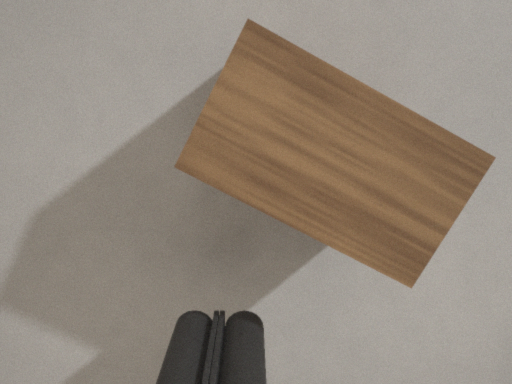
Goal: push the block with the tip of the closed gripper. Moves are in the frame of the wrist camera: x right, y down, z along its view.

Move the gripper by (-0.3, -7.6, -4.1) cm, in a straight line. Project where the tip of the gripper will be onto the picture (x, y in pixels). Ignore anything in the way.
(194, 59)

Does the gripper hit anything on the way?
Yes
